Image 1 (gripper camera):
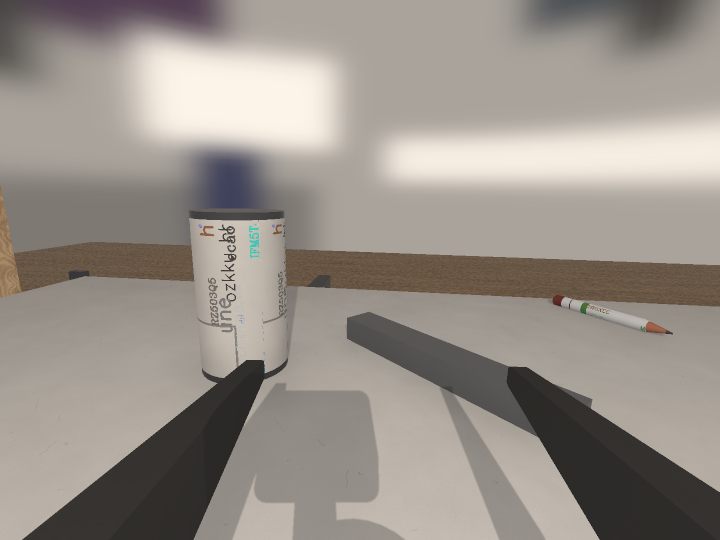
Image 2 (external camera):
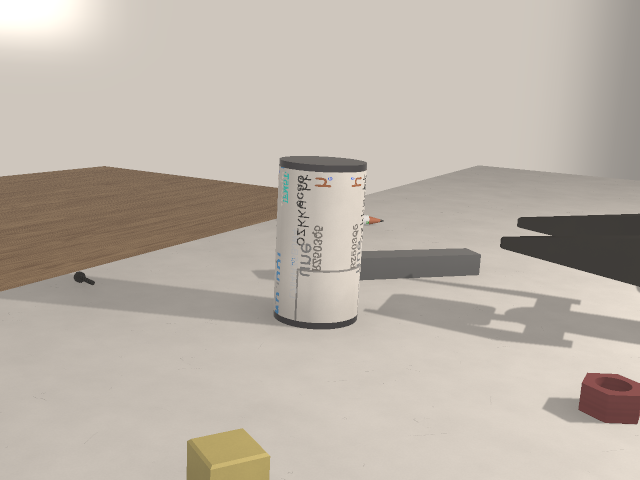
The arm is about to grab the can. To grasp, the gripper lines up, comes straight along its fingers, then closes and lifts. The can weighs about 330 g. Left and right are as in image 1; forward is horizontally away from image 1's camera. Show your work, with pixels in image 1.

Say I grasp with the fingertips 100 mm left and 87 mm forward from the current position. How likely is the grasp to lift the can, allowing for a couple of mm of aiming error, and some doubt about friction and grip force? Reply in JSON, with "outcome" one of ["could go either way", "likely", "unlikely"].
Open fingertips: [146, 297] and [294, 301]
Their height above the table: 67 mm
Way in: clear.
Between the pads: nothing. They close 10 mm short of it.
Answer: {"outcome": "unlikely"}
